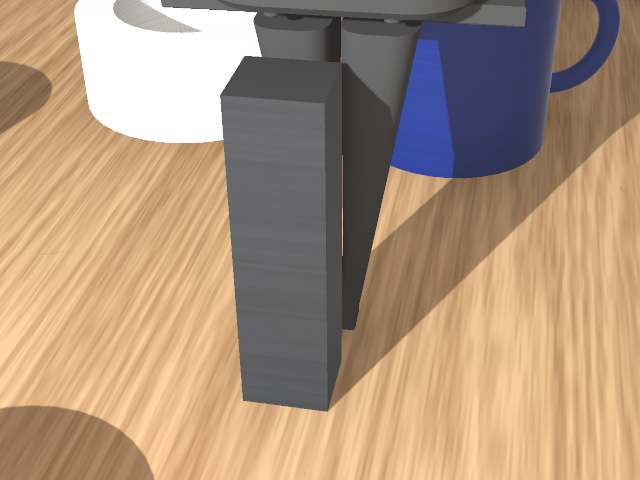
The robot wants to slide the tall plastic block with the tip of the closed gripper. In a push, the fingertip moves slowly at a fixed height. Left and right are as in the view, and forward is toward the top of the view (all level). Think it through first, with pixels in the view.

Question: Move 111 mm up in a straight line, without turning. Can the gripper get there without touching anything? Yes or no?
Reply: Path of the gripper's tip: (341, 319) to (341, 26)
Height above the table: 4 mm to 116 mm
Nothing is in the way.
Answer: Yes
